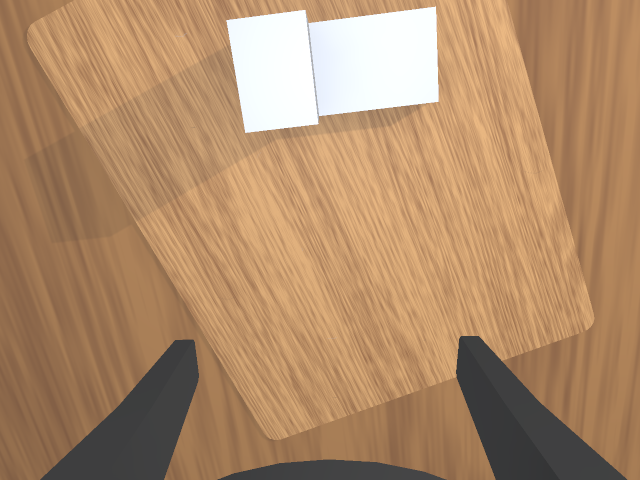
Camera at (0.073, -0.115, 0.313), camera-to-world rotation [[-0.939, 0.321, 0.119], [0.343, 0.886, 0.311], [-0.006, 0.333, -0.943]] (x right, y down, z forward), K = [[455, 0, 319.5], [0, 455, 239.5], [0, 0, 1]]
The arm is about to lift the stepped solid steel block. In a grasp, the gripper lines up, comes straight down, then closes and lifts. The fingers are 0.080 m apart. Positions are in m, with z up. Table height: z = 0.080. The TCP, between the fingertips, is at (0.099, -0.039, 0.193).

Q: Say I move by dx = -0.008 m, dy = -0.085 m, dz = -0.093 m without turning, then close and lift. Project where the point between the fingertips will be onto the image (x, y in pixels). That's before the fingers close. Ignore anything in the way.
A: (276, 72)

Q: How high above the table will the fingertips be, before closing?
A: 0.020 m

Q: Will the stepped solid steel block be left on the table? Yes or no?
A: No
